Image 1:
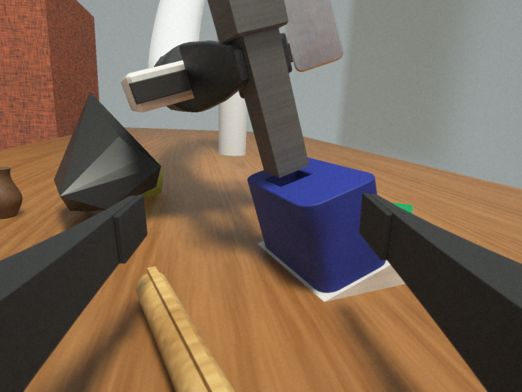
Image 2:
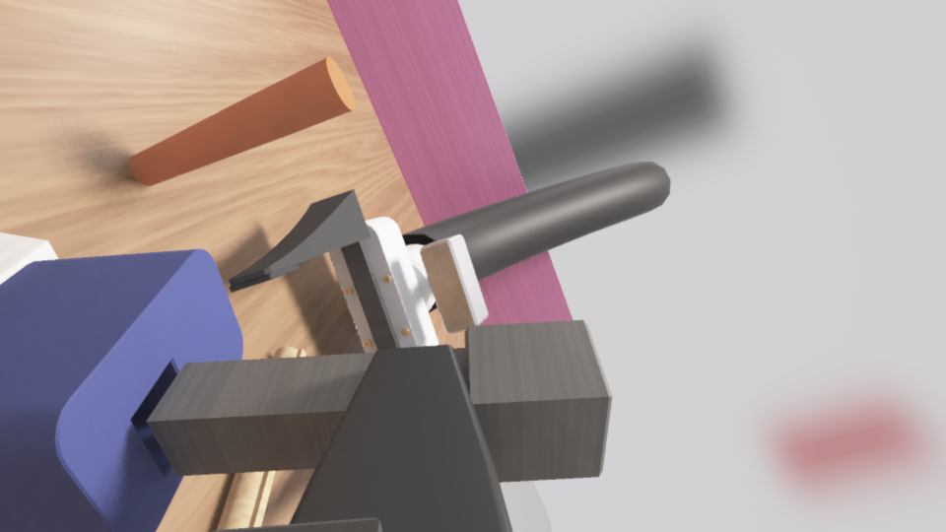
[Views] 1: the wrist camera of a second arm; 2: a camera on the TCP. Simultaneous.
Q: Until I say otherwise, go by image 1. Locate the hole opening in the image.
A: (288,176)
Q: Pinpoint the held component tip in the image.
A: (286,169)
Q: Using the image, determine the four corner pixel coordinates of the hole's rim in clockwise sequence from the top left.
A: (265,179), (294,168), (312,173), (281,186)
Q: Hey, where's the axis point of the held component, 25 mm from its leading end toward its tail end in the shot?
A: (275,124)
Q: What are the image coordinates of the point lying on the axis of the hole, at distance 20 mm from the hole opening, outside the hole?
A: (279,141)
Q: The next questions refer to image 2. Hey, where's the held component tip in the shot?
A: (181,418)
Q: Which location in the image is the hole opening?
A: (169,416)
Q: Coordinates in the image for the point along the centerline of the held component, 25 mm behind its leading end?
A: (285,412)
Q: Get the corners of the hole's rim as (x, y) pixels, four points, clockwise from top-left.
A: (172,360), (198,414), (165,475), (132,419)
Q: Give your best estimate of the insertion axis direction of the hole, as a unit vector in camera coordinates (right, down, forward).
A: [-1.00, 0.07, -0.01]
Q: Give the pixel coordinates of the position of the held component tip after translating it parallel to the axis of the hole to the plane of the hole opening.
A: (164,419)
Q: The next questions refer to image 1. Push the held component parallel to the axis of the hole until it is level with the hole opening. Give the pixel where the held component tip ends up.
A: (287,175)
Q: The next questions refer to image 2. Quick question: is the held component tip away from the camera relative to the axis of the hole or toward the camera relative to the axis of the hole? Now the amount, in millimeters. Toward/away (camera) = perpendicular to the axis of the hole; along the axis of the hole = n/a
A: 1.7 mm toward
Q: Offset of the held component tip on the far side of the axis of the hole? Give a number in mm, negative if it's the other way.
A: -1.7
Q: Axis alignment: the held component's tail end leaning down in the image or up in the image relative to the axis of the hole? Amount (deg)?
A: 1° down
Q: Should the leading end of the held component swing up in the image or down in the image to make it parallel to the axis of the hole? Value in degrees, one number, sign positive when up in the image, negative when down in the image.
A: -1
